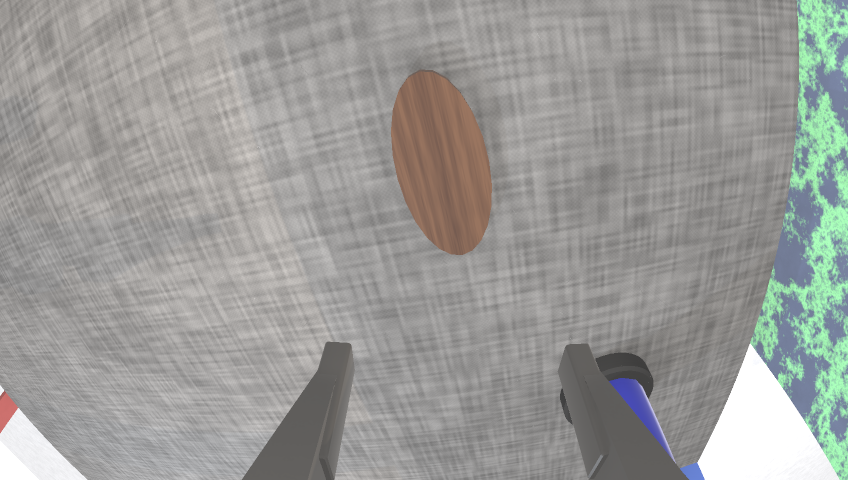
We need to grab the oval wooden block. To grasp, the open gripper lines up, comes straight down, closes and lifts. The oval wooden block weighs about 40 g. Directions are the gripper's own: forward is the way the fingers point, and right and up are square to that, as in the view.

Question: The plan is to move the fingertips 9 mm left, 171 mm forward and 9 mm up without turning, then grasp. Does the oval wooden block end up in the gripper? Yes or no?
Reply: No

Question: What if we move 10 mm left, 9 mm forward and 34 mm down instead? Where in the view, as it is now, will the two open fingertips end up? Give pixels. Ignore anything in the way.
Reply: [338, 403] and [508, 407]

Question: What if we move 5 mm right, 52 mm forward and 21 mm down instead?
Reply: [386, 308] and [532, 309]

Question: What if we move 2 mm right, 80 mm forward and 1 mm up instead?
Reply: [385, 230] and [521, 233]

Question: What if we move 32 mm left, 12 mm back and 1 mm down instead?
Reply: [241, 379] and [456, 393]
